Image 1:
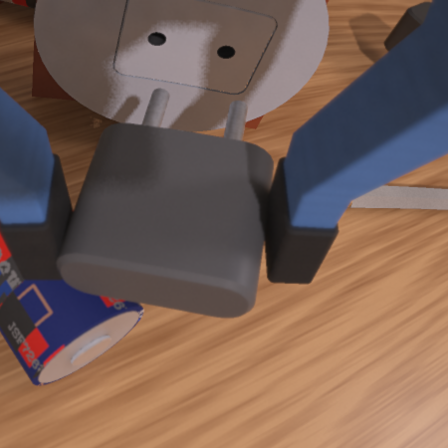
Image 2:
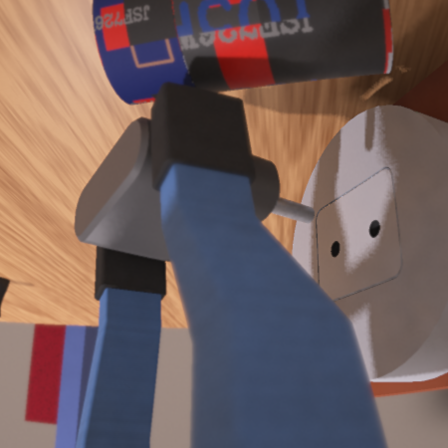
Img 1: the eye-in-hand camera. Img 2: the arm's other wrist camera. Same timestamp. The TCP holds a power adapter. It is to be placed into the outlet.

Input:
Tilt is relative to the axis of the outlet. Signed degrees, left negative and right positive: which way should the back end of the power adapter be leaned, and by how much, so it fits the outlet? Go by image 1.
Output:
+10°
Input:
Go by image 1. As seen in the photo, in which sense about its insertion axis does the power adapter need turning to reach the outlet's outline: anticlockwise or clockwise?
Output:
clockwise
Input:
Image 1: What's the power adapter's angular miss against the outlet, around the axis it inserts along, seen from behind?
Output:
12 degrees counterclockwise
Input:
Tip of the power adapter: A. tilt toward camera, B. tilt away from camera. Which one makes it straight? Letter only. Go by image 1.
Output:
A
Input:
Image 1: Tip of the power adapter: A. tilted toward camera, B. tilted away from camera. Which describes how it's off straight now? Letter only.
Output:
B
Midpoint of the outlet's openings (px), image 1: (192, 45)
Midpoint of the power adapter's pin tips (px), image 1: (200, 99)
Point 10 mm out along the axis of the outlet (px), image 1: (192, 69)
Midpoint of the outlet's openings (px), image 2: (354, 239)
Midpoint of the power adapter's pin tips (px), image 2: (287, 233)
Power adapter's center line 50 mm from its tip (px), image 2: (118, 186)
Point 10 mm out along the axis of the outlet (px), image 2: (326, 234)
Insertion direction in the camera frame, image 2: [0.96, 0.16, 0.22]
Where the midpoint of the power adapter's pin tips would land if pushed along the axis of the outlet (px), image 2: (351, 244)
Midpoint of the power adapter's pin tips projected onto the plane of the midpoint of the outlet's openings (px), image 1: (198, 43)
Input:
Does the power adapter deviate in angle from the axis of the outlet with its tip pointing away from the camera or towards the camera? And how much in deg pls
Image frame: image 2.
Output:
Away, 10°
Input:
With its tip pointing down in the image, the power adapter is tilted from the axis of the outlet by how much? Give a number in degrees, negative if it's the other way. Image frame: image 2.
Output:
+5
